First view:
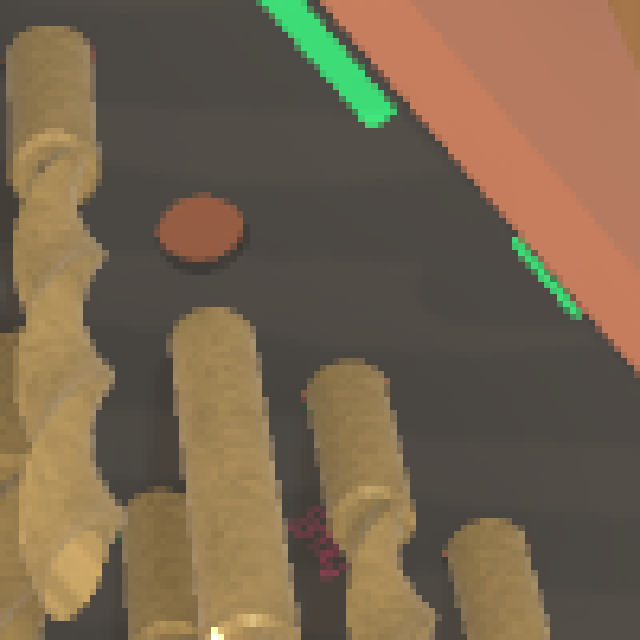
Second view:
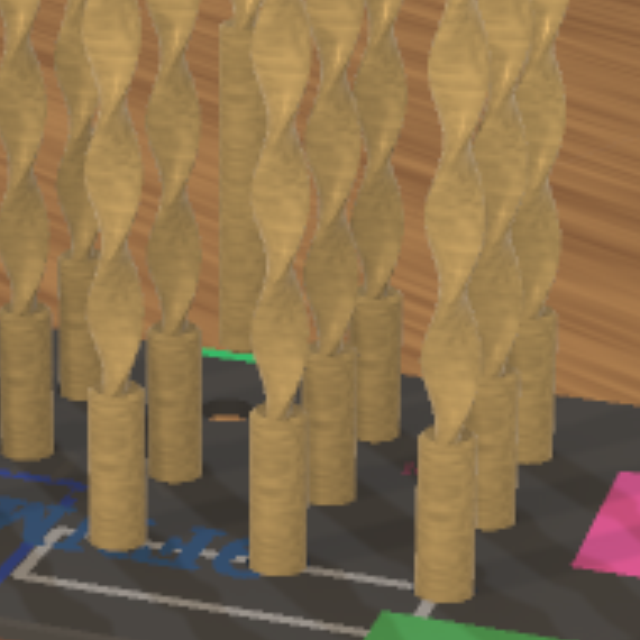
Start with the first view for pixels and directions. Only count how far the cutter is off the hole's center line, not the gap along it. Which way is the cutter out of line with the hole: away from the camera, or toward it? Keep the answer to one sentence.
It is out of line away from the camera.

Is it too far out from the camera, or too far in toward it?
Too far out from the camera, 3 mm.

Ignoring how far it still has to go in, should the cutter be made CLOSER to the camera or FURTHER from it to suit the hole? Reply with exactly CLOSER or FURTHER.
CLOSER
